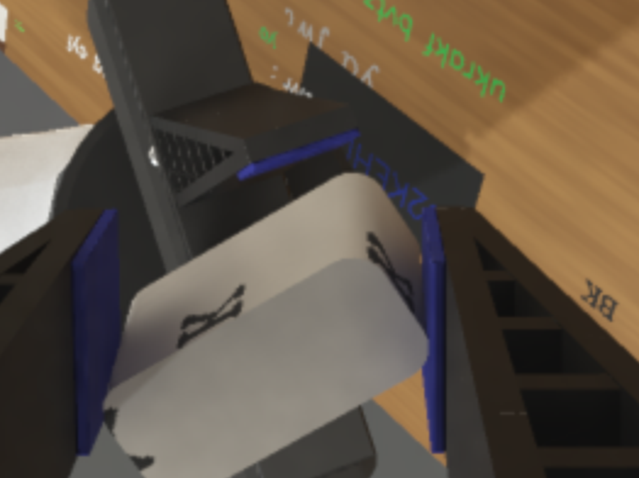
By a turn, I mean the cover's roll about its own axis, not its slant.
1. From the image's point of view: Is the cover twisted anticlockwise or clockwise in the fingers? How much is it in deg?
Anticlockwise, 31.7 deg
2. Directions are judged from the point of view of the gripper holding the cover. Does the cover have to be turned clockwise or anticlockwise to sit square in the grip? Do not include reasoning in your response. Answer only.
Clockwise
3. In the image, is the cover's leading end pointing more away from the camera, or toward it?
Away
